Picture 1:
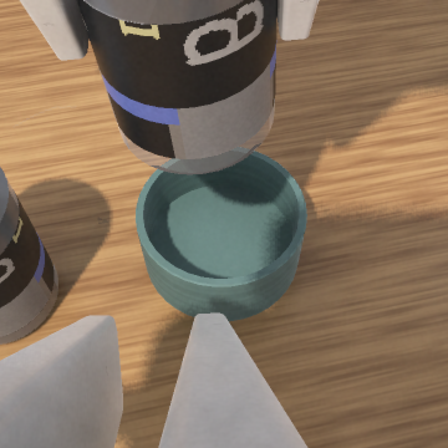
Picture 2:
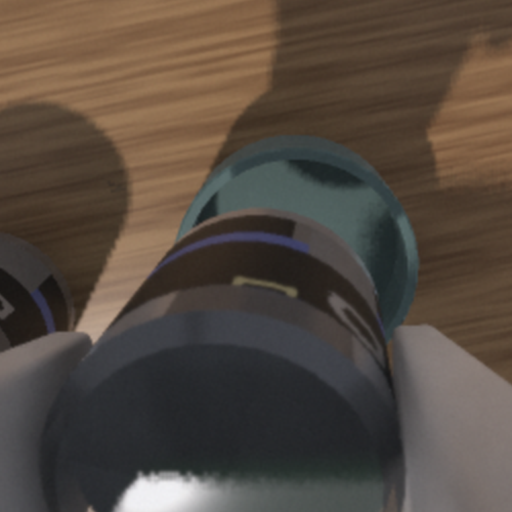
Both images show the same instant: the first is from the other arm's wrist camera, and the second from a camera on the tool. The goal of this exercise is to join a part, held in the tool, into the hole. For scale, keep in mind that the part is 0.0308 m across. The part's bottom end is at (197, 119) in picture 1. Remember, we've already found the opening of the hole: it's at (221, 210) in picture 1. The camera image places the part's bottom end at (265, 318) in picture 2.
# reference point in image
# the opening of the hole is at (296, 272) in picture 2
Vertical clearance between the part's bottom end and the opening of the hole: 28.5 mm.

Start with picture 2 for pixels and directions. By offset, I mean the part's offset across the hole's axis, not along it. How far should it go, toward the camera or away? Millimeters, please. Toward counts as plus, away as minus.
-1.6 mm
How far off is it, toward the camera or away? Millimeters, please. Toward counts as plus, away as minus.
+1.6 mm
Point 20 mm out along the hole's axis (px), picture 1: (220, 154)
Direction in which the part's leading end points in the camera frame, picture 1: [0.06, 0.44, 0.90]
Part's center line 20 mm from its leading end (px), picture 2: (249, 381)
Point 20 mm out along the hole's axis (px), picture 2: (298, 310)
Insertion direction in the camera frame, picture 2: [-0.06, -0.32, 0.95]
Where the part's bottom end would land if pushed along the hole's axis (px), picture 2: (270, 262)
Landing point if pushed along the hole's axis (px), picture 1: (202, 204)
